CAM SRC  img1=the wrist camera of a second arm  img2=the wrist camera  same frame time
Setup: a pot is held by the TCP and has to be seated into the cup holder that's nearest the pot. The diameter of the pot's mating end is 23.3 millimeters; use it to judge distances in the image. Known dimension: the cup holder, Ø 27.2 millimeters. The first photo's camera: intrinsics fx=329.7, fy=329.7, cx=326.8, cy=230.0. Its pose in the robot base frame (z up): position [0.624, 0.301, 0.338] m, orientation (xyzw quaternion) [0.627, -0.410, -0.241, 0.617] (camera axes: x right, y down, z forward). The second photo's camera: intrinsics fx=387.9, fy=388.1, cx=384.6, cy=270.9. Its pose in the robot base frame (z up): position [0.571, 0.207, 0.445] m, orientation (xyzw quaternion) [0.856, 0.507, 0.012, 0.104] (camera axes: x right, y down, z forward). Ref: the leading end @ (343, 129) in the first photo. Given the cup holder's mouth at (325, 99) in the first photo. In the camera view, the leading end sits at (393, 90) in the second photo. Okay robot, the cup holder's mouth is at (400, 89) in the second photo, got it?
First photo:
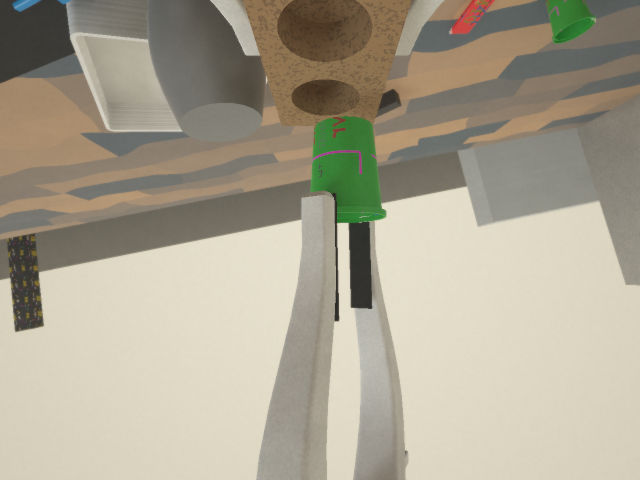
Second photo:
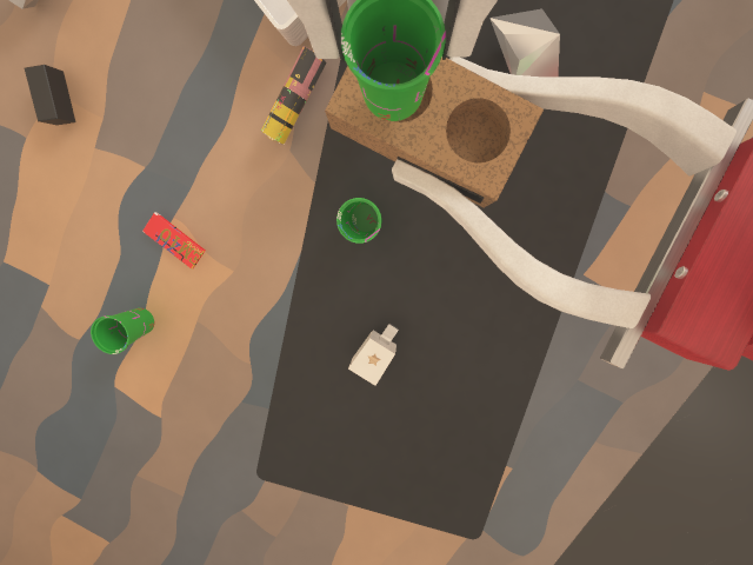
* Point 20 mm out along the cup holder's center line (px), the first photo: (325, 147)
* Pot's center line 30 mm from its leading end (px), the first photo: (345, 204)
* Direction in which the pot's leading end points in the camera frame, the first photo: [-0.02, -0.99, 0.10]
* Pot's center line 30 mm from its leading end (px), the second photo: (393, 47)
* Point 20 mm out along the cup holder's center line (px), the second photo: (403, 64)
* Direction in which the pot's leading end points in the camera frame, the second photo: [0.02, -0.02, 1.00]
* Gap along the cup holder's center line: 12.5 mm
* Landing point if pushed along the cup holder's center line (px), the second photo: (392, 104)
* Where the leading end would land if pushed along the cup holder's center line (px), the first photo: (343, 99)

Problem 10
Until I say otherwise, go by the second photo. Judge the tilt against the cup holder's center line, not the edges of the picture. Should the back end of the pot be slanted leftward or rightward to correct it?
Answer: It should be slanted rightward.

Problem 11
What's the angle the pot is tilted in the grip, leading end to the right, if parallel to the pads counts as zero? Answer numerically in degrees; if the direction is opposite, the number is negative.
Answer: 0

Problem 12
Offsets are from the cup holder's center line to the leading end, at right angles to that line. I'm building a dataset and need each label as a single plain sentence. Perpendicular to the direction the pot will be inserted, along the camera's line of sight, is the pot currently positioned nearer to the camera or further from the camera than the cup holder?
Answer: It is positioned nearer to the camera.

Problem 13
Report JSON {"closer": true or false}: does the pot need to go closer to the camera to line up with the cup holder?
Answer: {"closer": false}

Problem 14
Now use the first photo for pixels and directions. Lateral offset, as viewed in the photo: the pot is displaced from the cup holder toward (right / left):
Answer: Right
